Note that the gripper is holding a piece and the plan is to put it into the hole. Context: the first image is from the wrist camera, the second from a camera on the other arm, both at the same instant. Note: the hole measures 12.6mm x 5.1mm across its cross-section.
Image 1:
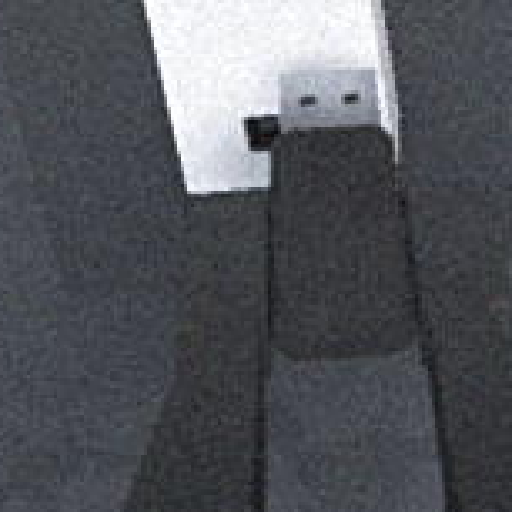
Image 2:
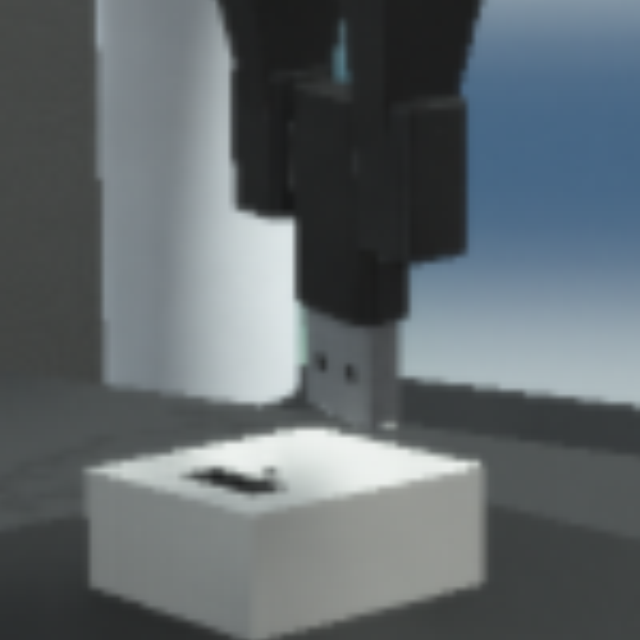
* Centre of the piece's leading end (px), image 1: (328, 83)
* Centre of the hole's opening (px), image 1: (293, 130)
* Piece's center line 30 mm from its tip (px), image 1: (340, 275)
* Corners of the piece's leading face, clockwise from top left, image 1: (279, 72), (375, 66), (376, 95), (282, 101)
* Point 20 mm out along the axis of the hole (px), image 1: (276, 235)
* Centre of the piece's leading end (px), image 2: (353, 412)
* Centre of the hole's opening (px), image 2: (234, 481)
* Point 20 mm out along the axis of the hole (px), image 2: (231, 304)
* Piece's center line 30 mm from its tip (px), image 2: (349, 151)
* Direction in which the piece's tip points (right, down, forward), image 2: [0.03, 0.96, 0.26]
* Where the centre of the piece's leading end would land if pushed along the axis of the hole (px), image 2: (353, 476)
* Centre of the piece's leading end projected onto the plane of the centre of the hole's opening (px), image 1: (332, 51)
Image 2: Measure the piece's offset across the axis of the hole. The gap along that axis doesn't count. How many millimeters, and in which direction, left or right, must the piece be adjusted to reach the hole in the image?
13.4 mm, left
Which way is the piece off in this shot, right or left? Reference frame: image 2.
It's off to the right.
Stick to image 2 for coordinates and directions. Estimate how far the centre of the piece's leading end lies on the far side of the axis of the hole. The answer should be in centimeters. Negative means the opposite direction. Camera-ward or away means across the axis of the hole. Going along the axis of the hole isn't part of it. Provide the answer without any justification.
0.21
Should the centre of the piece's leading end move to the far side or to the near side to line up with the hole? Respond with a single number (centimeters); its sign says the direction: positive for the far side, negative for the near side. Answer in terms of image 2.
-0.21
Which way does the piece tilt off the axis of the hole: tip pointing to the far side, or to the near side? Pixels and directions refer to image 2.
Far side
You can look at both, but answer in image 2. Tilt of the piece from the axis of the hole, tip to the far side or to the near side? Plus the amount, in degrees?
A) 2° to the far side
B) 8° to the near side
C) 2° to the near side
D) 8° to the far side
D
